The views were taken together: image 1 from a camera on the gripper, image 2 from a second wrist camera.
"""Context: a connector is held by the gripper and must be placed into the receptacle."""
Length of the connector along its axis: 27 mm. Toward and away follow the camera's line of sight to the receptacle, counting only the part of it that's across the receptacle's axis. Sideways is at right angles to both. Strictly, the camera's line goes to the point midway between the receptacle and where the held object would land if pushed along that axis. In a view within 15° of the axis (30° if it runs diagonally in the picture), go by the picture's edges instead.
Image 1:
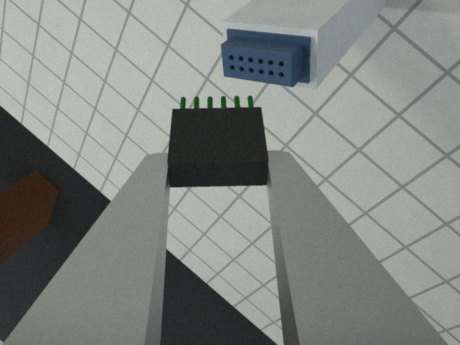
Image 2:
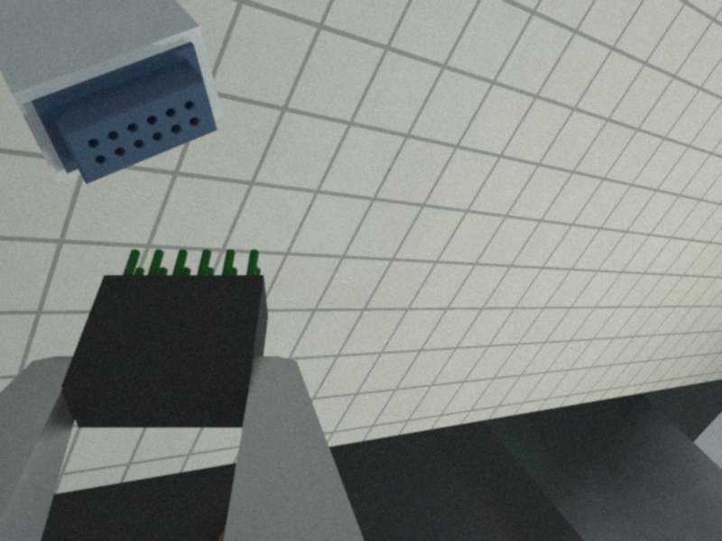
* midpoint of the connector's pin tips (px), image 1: (216, 103)
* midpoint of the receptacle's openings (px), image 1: (255, 66)
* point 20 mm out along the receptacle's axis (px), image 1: (224, 93)
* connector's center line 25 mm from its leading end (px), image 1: (218, 167)
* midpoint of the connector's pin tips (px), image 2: (196, 261)
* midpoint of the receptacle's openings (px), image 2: (145, 132)
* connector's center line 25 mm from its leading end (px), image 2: (164, 394)
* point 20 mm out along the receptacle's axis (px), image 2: (188, 196)
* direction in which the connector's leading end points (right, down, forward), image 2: [0.00, -0.66, 0.75]
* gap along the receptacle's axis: 30.8 mm
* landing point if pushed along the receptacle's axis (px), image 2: (129, 154)
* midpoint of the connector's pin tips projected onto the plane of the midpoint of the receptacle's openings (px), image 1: (266, 59)

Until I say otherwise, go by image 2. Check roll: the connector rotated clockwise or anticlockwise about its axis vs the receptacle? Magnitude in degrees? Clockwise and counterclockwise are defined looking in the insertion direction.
clockwise, 7 degrees

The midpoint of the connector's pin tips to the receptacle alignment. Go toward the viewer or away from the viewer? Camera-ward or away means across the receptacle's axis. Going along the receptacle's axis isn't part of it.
toward

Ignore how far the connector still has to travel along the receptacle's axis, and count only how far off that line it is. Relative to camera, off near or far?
Far

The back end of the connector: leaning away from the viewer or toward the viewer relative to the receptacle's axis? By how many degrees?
toward, 14 degrees

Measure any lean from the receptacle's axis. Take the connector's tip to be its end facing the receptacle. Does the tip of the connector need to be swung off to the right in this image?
No.

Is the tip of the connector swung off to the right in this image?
Yes.
